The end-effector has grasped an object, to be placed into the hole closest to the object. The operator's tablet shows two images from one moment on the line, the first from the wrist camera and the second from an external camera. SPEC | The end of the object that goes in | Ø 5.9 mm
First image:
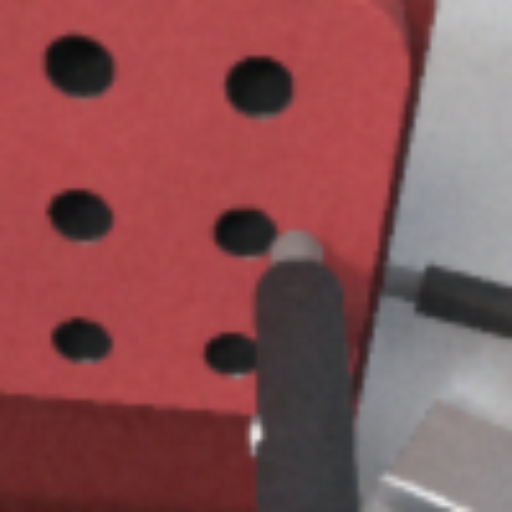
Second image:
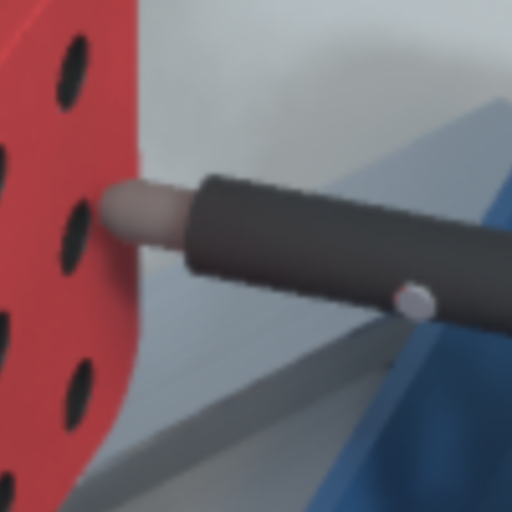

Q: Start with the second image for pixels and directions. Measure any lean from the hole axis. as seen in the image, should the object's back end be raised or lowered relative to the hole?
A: it should be lowered.
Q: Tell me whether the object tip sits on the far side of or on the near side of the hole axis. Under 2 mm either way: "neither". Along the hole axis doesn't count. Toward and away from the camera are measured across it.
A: Far side
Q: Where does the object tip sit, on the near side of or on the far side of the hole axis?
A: Far side
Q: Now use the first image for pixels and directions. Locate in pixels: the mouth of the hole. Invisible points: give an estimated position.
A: [245, 233]
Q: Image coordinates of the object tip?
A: [295, 242]
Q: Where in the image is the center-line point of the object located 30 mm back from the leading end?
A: [305, 427]
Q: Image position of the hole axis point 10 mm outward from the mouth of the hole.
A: [242, 290]
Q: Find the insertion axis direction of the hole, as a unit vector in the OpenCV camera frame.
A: [-0.02, -0.74, 0.67]
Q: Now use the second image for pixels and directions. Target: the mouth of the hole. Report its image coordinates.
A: [75, 236]
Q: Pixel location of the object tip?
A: [106, 205]
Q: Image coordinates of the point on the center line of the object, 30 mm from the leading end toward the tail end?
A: [420, 266]
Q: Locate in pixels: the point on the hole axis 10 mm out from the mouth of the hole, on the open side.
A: [179, 261]
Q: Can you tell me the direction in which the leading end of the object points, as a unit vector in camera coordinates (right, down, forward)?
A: [-0.96, -0.18, 0.20]
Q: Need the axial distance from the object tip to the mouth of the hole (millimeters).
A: 0.6 mm
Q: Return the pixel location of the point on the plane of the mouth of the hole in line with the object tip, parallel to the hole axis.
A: [100, 204]
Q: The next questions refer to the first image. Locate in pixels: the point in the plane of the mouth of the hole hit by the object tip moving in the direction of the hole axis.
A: [295, 239]
